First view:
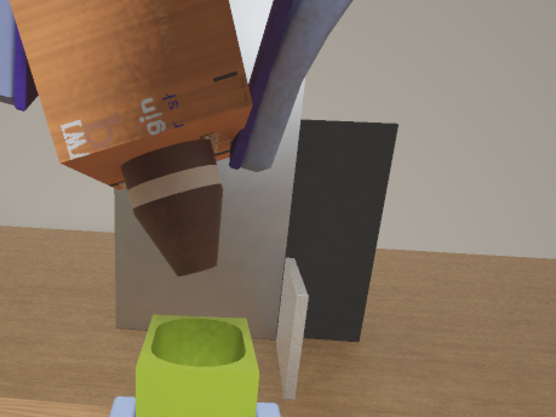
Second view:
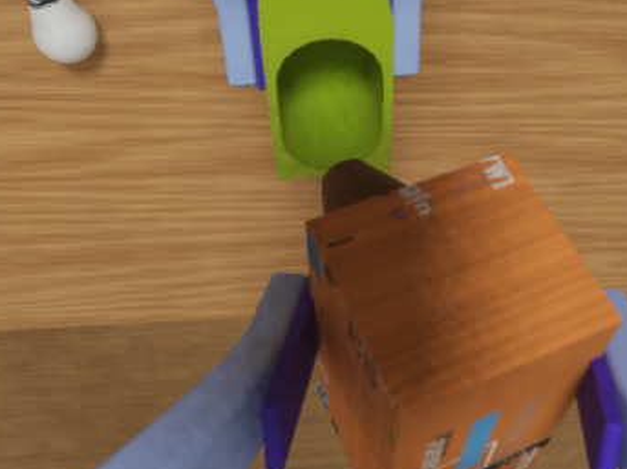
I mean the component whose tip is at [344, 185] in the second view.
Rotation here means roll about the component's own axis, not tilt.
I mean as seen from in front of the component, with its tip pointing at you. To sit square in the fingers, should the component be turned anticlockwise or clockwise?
clockwise
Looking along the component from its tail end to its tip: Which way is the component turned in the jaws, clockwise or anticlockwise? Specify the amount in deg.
5 degrees clockwise
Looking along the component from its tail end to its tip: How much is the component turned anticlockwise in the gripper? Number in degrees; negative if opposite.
-5
